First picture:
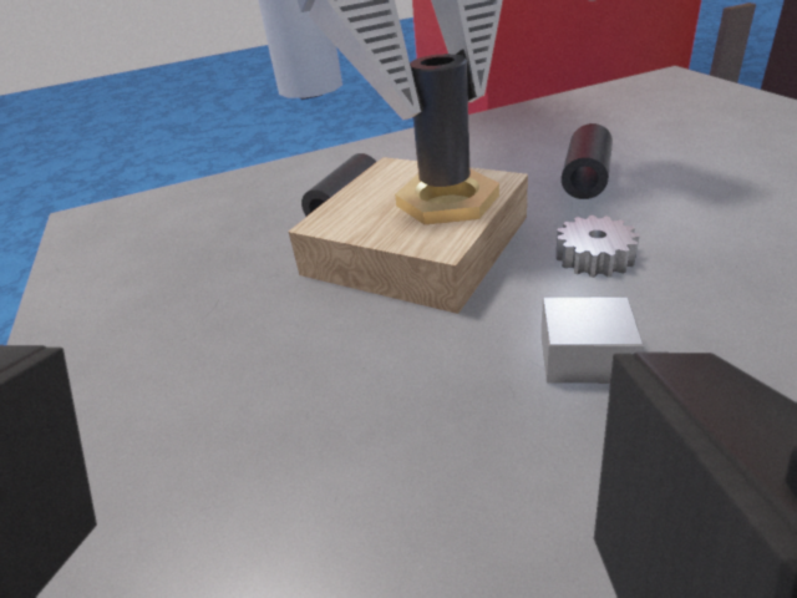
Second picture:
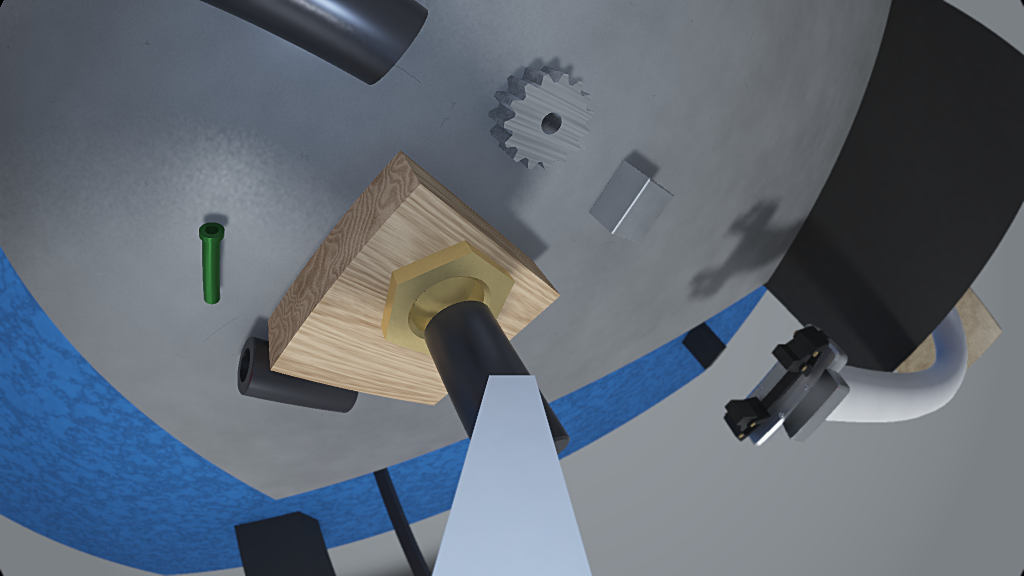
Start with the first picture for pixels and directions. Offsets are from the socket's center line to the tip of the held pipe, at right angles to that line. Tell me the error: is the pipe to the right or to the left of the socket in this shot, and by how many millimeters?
To the left, 0.9 millimeters
